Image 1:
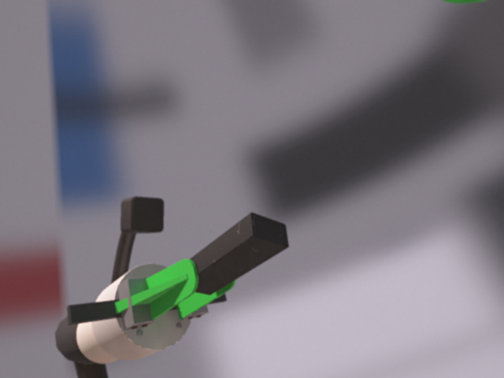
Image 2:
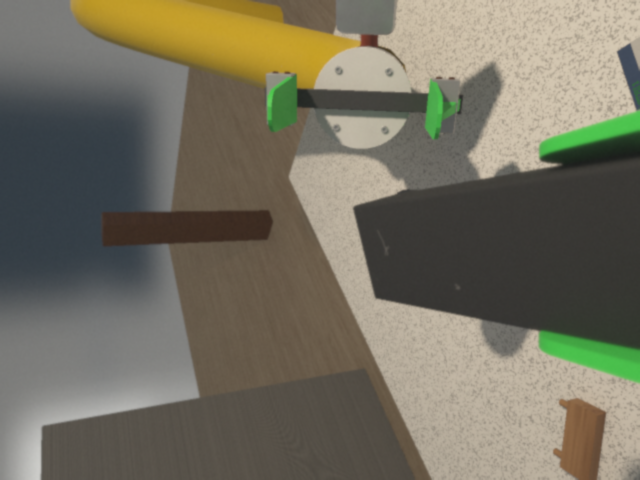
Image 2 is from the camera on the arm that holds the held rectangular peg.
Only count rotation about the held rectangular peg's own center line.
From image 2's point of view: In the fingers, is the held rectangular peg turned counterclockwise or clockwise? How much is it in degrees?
16 deg counterclockwise
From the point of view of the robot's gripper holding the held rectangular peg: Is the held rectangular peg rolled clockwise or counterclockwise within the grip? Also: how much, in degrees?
16 deg counterclockwise
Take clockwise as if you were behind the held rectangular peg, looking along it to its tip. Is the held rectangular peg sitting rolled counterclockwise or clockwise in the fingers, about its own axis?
counterclockwise
